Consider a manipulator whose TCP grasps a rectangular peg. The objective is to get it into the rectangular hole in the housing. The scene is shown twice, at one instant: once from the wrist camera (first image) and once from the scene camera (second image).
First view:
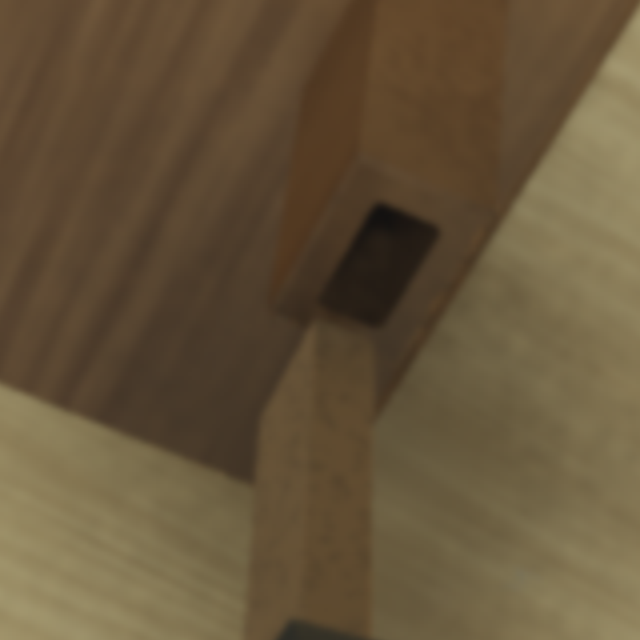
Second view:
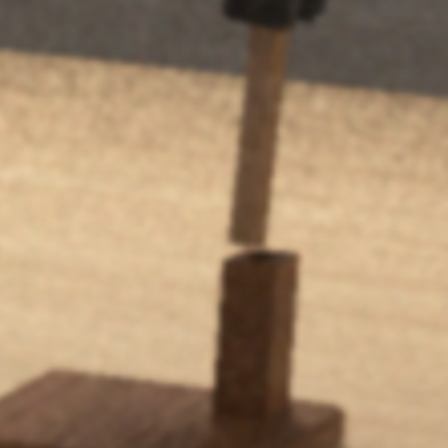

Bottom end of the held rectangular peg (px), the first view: (317, 381)
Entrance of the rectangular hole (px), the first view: (378, 266)
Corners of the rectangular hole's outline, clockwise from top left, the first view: (376, 198), (444, 228), (380, 332), (314, 304)
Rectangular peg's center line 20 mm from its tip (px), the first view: (307, 582)
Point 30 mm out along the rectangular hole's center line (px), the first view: (338, 625)
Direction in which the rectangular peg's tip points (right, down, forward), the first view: [0.03, -0.59, 0.81]
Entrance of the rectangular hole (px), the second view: (261, 255)
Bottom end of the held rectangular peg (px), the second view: (246, 245)
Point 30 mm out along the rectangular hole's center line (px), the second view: (274, 67)
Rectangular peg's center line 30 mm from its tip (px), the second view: (267, 53)
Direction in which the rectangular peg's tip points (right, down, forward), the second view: [-0.08, 0.99, 0.11]
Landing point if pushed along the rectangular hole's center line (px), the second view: (245, 262)
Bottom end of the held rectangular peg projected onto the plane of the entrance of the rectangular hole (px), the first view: (321, 351)
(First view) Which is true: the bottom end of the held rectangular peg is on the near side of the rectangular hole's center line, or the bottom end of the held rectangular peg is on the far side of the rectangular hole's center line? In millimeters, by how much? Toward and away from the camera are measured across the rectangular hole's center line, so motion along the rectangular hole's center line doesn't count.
Far side, 6.7 mm
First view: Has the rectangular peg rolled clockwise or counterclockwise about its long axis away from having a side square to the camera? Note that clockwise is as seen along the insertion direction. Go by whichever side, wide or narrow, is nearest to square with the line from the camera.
Clockwise
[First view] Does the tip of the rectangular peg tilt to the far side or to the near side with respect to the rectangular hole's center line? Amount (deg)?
Far side, 7°
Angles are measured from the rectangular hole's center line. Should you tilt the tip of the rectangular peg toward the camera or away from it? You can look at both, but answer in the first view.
toward
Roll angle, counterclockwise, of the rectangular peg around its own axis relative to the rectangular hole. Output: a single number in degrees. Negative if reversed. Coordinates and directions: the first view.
0
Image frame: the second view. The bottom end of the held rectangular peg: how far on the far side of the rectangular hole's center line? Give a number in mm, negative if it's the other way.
-6.9
